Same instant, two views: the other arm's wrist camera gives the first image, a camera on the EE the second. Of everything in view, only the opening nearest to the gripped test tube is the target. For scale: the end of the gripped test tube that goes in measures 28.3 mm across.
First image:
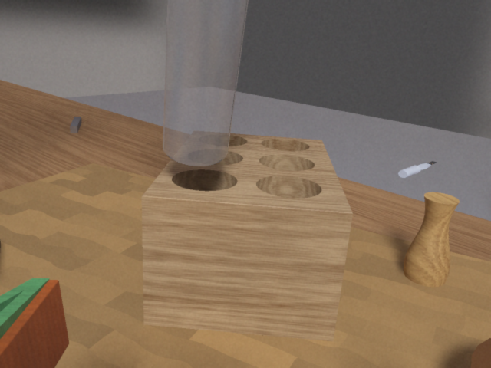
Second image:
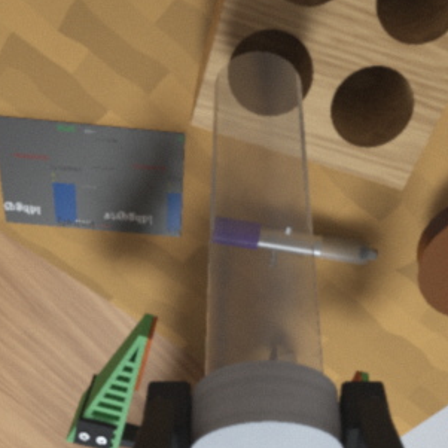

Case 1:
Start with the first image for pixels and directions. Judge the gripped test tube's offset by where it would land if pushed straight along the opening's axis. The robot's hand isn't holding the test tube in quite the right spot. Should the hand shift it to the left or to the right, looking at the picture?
It should shift it to the right.

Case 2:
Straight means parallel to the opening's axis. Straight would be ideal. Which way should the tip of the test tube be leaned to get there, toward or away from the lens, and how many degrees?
Toward the lens, 17°

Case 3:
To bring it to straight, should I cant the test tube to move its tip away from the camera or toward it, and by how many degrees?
Tip toward the camera, 17°

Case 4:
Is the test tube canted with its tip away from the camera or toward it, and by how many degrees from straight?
Tip away from the camera, 17°

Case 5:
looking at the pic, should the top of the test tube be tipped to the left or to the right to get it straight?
left

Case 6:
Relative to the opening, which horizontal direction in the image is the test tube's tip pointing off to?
Left
